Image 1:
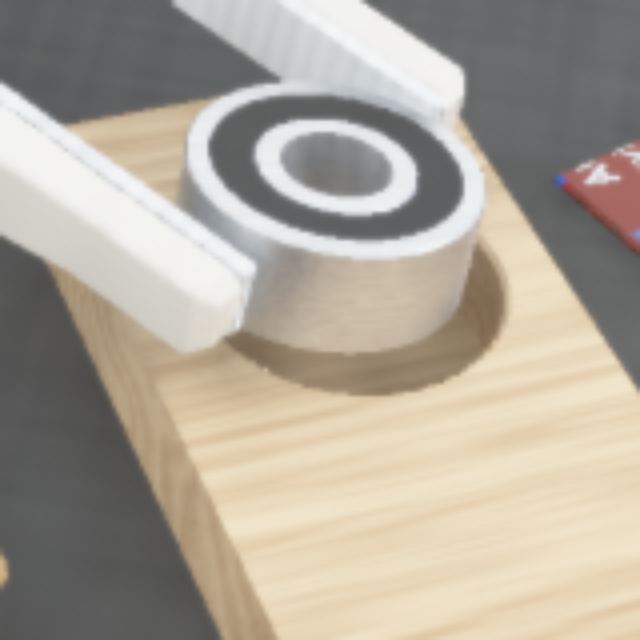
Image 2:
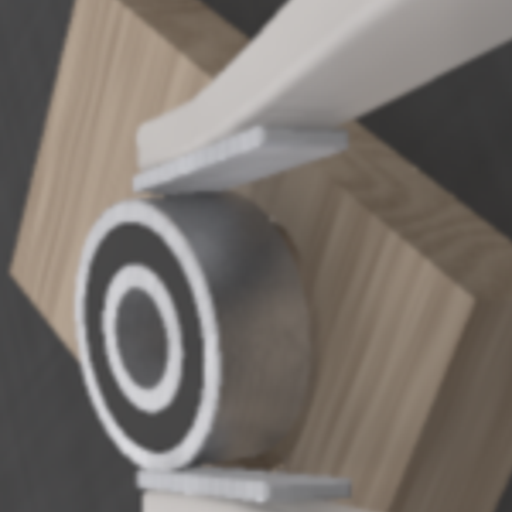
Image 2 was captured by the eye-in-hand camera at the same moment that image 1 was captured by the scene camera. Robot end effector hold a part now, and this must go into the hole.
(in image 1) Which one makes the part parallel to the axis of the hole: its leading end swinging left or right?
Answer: Right
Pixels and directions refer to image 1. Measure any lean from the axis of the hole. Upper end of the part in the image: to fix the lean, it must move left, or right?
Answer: left
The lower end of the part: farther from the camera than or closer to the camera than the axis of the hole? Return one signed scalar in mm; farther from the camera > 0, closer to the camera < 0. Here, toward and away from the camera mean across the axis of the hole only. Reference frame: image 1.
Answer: -0.6
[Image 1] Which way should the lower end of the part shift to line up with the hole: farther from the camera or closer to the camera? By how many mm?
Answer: Farther, 0.6 mm
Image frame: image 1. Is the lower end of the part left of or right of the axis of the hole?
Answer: Left
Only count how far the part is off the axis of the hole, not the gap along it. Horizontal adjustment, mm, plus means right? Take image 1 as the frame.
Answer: 4.7 mm
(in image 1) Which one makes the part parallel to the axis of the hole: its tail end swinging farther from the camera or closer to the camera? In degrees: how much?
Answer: Closer, 7°
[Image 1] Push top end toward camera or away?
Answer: toward
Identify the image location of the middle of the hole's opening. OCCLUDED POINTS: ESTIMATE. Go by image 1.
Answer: (355, 284)
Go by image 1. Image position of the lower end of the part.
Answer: (316, 260)
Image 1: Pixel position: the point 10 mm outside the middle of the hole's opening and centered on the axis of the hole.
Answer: (363, 219)
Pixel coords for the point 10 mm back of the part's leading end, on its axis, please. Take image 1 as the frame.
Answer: (331, 188)
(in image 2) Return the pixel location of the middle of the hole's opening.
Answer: (236, 347)
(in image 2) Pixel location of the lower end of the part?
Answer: (229, 324)
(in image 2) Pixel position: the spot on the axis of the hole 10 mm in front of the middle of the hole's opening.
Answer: (170, 347)
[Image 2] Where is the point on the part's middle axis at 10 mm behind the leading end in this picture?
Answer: (162, 335)
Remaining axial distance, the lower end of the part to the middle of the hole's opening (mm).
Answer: 3.5 mm
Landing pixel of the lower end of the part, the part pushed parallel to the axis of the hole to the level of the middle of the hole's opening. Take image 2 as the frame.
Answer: (251, 324)
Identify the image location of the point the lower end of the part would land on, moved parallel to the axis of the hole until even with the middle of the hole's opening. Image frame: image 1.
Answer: (314, 283)
